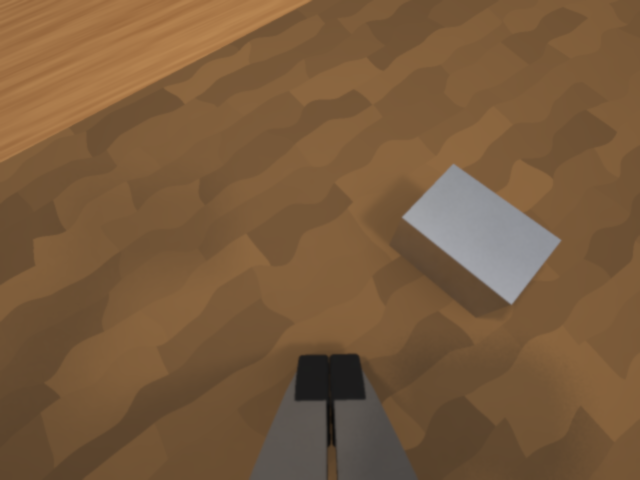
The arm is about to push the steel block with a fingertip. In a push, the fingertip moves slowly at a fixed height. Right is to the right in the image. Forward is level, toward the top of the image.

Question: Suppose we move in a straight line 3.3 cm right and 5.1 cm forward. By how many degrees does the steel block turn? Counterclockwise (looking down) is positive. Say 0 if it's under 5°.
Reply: -42

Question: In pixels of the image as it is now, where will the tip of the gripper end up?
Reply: (422, 218)

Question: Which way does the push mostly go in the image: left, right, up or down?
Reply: up
